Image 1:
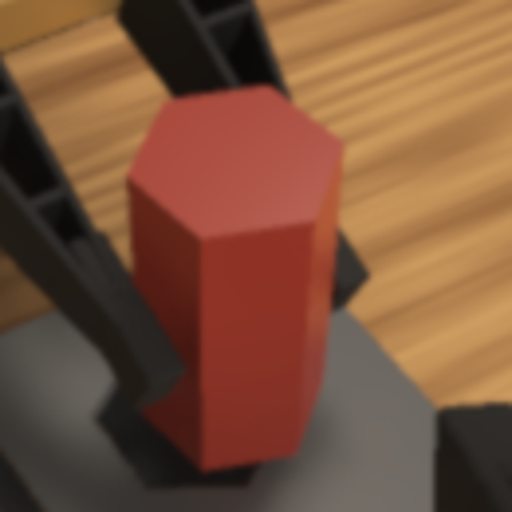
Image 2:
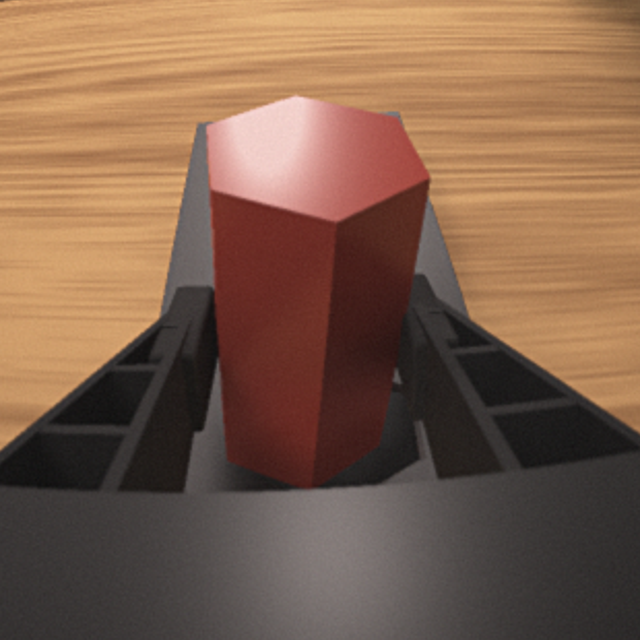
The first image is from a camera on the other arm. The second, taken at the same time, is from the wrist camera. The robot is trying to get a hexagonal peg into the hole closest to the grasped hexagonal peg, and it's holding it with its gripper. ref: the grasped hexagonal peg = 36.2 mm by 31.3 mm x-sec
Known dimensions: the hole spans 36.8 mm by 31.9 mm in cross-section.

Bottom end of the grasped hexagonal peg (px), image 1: (232, 396)
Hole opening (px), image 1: (189, 415)
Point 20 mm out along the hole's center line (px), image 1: (198, 352)
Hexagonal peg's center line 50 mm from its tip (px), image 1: (235, 224)
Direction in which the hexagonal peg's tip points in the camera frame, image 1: [0.08, 0.66, 0.74]
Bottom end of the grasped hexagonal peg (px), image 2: (297, 419)
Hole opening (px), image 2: (340, 427)
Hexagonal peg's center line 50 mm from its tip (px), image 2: (308, 233)
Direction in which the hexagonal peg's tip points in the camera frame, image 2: [-0.01, 0.82, 0.57]
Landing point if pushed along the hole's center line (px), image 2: (298, 424)
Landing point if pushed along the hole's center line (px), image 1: (231, 401)
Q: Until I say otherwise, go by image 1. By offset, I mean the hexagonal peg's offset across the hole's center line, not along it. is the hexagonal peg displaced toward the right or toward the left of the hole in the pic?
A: toward the right
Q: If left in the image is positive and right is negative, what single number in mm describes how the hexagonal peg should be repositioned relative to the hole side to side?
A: +8 mm
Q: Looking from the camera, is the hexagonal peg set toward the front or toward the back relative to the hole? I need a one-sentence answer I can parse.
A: It is set toward the back.
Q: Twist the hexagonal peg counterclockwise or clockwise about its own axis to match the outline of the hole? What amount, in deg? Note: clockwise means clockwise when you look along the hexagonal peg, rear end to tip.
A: Clockwise, 7°
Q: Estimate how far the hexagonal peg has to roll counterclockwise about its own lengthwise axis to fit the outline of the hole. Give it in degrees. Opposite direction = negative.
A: -7
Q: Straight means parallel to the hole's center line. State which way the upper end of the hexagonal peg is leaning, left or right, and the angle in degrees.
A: Left, 5 degrees
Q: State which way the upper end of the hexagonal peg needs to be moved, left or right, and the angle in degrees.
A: Right, 5 degrees
